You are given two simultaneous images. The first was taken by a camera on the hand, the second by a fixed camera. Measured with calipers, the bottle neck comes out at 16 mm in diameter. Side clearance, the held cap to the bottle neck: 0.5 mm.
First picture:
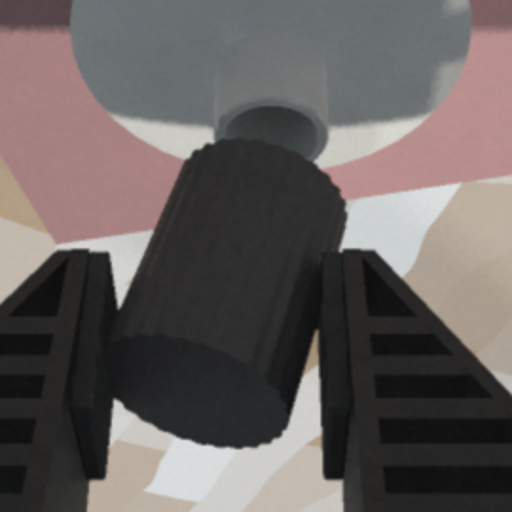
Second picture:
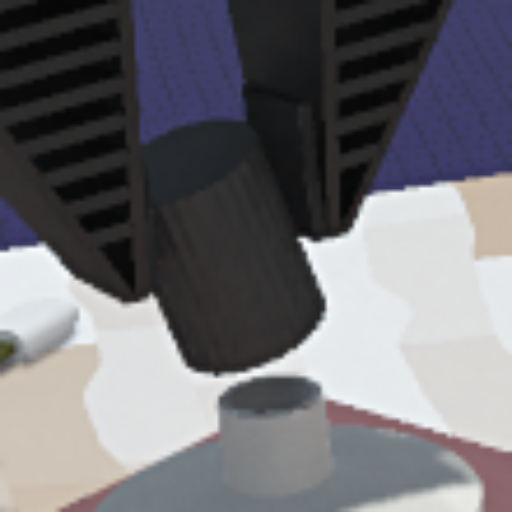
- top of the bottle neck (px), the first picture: (271, 138)
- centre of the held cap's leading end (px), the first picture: (262, 199)
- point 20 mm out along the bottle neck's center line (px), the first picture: (271, 256)
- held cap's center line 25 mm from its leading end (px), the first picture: (204, 359)
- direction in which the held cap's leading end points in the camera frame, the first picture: [0.27, -0.68, 0.68]
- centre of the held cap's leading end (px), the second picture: (254, 330)
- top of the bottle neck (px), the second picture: (269, 395)
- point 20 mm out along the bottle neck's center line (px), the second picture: (253, 270)
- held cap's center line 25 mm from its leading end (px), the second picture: (193, 189)
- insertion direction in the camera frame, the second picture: [0.11, 0.91, 0.41]
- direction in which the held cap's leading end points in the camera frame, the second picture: [0.34, 0.80, 0.50]
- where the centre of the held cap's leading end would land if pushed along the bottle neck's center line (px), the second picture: (262, 397)
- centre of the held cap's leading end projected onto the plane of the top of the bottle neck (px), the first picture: (262, 137)
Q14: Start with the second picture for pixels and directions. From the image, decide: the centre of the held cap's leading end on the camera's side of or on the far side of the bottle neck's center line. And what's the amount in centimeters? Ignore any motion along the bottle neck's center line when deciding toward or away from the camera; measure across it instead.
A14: camera's side, 0.04 cm
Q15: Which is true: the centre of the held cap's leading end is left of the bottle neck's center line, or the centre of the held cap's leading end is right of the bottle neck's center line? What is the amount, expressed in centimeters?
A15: left, 0.11 cm
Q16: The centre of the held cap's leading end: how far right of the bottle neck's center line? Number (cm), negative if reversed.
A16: -0.11
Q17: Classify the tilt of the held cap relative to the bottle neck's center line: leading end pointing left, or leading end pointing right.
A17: right
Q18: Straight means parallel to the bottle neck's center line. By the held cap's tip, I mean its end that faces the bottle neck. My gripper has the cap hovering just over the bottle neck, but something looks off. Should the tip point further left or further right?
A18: Further left.
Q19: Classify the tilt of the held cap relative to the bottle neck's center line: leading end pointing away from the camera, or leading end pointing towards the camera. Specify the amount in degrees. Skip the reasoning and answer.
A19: away, 7.0°
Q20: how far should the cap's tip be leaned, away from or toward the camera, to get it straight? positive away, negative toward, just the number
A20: -7.0°
